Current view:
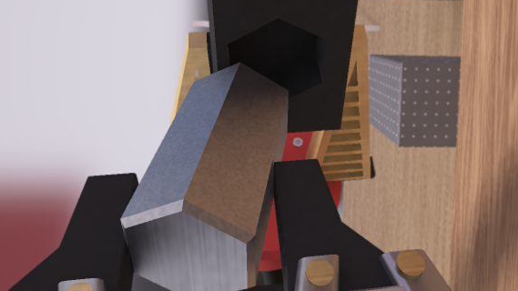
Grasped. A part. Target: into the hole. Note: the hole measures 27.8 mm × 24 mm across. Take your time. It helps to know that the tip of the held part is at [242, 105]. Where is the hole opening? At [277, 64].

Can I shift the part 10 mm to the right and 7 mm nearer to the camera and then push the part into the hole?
Not yet. Swing the part's tail end 14° to the right and 9° further from the camera, pivoting on its tip. Then make that move, and slide it straight in.
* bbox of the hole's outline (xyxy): [227, 20, 326, 102]
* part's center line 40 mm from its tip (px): [195, 236]
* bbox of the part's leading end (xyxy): [200, 66, 284, 140]
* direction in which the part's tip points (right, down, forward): [0.13, -0.52, 0.85]
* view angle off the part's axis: 38°
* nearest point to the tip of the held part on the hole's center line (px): [279, 80]
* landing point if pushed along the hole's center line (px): [241, 88]
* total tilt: 16°
